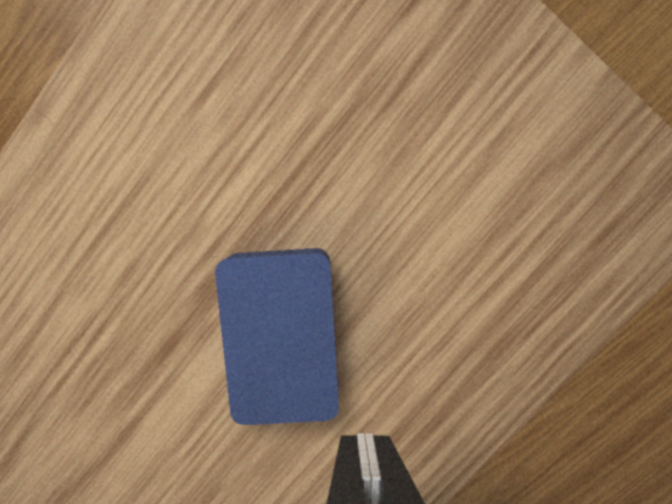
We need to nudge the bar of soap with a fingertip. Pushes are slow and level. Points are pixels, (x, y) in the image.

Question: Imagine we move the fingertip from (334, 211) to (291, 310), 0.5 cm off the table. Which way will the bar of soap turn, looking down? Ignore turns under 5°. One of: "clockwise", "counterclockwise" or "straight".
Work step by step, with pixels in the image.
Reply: In the image, it goes mostly down.
The center of mass is at (280, 335). Projected to the push's height, it's at (282, 331).
The push's line passes through the center of mass.
Pushing down, through the center of mass, slides it with almost no turn.
Answer: straight
